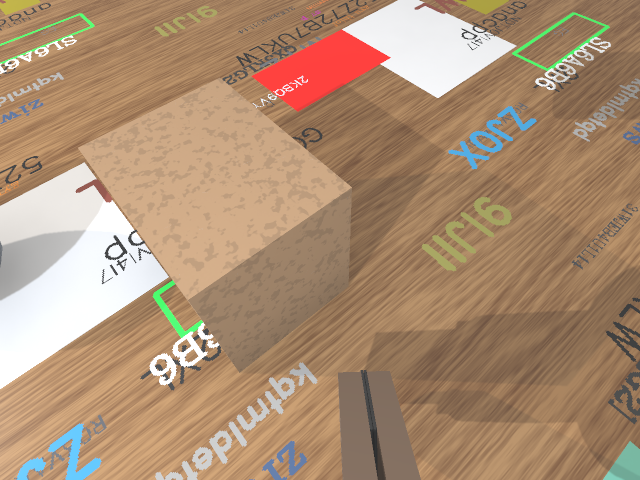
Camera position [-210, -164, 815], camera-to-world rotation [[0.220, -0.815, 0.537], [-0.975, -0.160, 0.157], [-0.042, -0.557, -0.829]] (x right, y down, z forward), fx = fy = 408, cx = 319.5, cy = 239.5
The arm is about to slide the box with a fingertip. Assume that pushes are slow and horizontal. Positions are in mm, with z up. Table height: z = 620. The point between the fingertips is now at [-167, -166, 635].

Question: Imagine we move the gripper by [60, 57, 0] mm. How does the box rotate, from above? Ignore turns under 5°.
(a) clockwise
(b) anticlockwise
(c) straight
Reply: b
